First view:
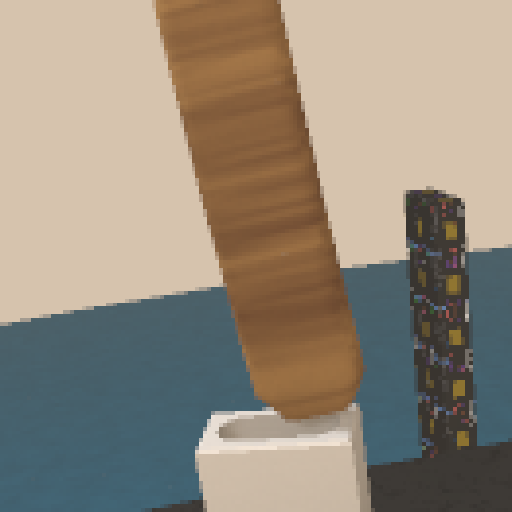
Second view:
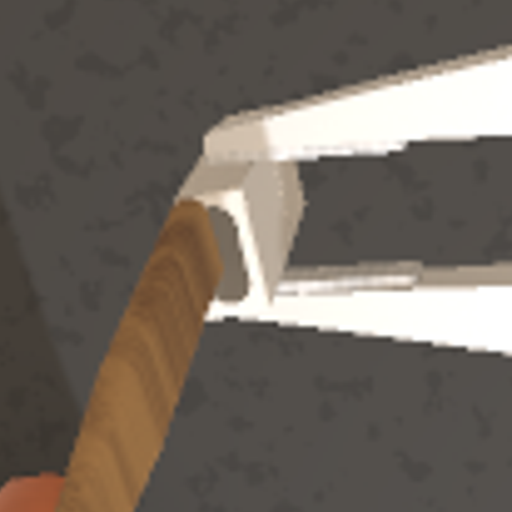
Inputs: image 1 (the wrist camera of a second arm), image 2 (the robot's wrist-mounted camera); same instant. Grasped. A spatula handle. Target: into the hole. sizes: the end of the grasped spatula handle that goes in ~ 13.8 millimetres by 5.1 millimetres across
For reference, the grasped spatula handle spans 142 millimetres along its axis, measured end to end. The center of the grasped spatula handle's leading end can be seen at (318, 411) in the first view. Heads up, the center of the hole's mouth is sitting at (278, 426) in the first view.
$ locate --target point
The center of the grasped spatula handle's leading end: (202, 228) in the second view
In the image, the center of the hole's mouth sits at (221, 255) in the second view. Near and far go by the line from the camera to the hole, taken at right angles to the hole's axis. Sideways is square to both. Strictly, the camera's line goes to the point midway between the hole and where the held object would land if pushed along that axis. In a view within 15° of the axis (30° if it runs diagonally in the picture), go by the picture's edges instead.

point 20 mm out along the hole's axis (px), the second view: (202, 298)
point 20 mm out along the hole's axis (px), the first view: (257, 271)
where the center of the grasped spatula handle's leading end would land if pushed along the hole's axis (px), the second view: (203, 227)
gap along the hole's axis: 0.8 mm
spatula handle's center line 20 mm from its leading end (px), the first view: (277, 257)
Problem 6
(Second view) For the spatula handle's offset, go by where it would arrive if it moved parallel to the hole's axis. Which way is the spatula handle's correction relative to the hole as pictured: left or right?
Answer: Right
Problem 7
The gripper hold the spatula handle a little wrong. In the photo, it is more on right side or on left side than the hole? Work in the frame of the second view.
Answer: Left side
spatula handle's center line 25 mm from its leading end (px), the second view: (170, 308)
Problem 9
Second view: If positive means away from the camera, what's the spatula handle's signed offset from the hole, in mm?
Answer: -2.6 mm
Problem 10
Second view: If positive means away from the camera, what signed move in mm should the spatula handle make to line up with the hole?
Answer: +2.6 mm
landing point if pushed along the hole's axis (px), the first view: (319, 417)
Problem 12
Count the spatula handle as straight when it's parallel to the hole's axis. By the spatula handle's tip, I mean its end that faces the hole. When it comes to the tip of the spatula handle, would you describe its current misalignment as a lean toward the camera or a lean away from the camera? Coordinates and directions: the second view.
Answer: Toward
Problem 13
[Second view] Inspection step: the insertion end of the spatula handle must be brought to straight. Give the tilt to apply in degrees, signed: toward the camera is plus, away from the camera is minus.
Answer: -9°
